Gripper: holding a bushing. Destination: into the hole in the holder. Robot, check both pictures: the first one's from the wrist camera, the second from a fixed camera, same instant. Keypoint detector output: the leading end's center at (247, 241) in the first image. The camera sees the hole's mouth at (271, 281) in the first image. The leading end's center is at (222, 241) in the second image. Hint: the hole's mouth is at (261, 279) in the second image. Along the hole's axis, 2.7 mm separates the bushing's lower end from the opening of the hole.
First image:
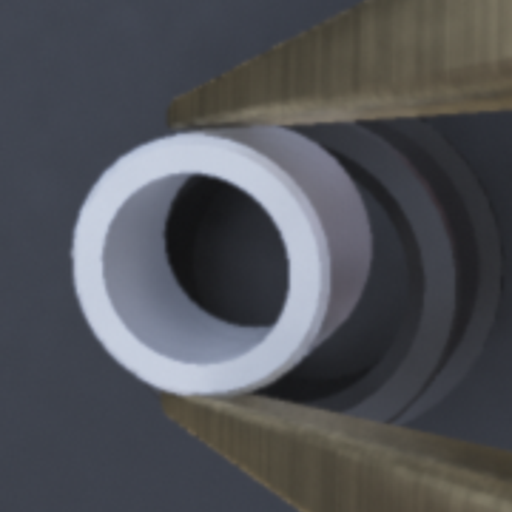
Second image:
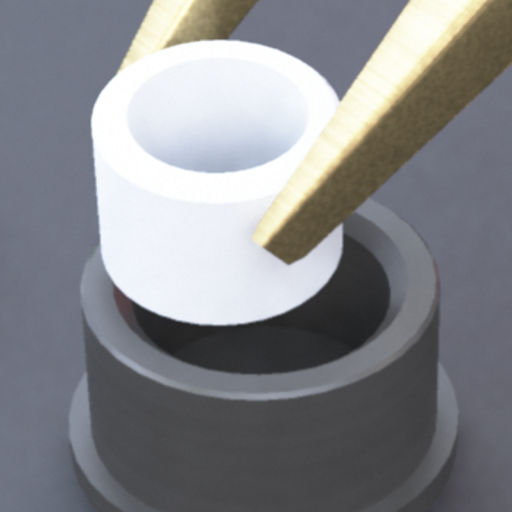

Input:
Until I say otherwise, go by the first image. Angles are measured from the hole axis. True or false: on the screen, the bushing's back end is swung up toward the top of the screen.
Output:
False
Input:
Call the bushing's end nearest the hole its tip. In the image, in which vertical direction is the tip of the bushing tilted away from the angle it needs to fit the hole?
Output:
Up
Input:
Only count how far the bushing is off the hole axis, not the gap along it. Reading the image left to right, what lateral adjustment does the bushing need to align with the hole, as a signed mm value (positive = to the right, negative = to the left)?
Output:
+1.6 mm
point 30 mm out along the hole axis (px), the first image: (172, 325)
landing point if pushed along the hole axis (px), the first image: (255, 239)
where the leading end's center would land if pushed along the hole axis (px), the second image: (223, 264)
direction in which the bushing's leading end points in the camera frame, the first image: [0.52, -0.12, 0.85]
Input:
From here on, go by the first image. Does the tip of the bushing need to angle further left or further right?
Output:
Further left
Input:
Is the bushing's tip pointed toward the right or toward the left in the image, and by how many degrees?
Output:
Toward the right, 3°
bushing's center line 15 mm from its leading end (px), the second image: (217, 114)
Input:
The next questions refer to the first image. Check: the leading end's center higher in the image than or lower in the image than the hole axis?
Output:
higher
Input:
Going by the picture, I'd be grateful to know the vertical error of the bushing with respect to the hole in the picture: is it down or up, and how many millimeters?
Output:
Up, 3.8 mm
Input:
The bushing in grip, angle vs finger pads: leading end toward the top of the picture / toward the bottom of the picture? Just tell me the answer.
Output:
up
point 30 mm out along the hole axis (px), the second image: (253, 0)
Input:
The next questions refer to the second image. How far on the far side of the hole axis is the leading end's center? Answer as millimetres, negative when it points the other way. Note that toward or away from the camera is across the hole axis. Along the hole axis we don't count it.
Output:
2.4
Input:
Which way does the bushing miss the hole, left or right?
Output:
left
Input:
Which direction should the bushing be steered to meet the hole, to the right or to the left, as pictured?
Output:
It should be steered to the right.
